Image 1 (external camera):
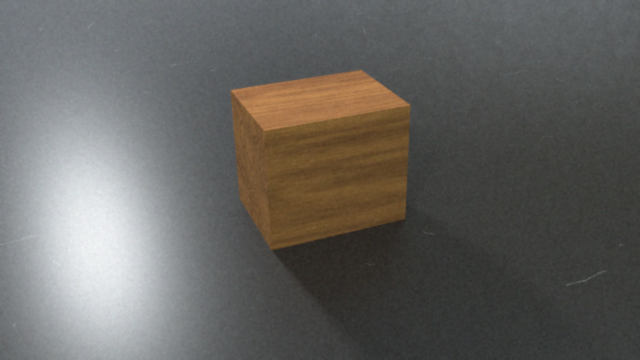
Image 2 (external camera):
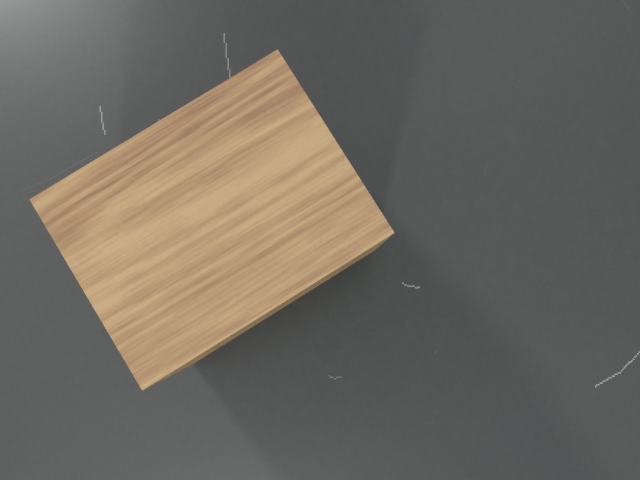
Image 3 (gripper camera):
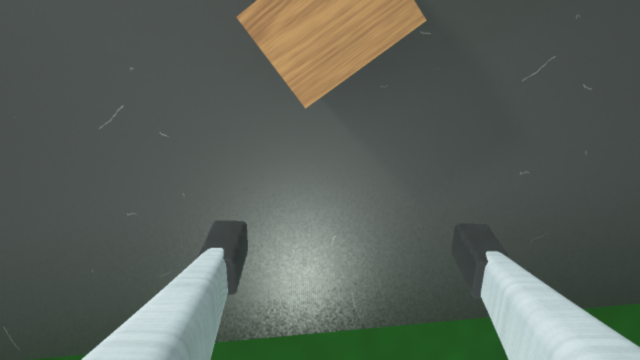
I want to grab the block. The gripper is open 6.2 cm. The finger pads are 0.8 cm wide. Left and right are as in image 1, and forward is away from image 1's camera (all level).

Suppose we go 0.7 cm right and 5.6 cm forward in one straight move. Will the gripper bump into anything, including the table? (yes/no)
no
